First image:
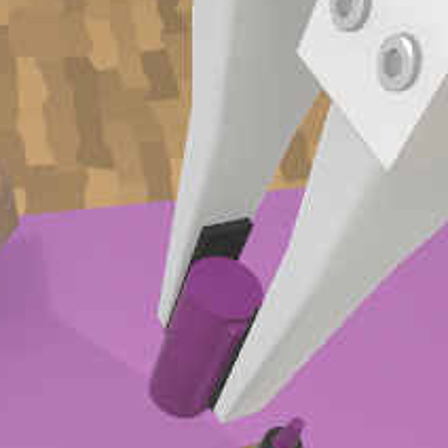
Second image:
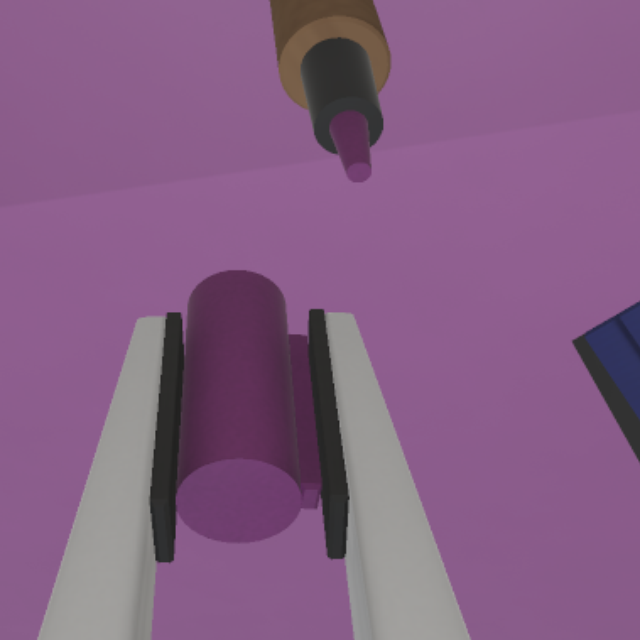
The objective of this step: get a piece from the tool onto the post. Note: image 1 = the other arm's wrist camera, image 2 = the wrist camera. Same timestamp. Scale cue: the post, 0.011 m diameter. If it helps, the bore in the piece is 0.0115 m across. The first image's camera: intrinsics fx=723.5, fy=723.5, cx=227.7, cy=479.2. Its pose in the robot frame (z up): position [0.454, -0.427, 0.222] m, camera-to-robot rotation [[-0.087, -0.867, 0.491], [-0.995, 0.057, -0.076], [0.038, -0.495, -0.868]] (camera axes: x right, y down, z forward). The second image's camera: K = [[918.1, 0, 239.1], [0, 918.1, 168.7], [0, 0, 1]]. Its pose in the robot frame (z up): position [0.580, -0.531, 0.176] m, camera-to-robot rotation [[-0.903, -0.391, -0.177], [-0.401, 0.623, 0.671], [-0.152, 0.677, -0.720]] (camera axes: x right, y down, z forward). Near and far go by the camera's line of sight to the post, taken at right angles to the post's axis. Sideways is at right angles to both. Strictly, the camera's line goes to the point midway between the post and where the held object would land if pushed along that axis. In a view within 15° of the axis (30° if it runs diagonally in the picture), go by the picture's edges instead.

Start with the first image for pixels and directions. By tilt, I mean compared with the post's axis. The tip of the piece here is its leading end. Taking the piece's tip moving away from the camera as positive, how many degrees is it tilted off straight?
-4.6°
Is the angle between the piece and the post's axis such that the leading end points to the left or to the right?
Left
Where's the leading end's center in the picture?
(180, 391)
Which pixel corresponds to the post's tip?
(297, 423)
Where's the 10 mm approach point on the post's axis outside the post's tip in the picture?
(312, 401)
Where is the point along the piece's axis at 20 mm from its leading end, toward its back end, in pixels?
(205, 334)
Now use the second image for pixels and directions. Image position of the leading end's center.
(236, 308)
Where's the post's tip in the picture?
(359, 172)
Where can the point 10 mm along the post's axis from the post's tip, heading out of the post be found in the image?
(370, 220)
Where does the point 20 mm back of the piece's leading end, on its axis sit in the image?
(237, 411)
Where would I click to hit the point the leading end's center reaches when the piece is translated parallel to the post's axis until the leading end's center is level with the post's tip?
(236, 298)
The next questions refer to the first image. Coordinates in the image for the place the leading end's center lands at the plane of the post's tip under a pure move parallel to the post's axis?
(178, 395)
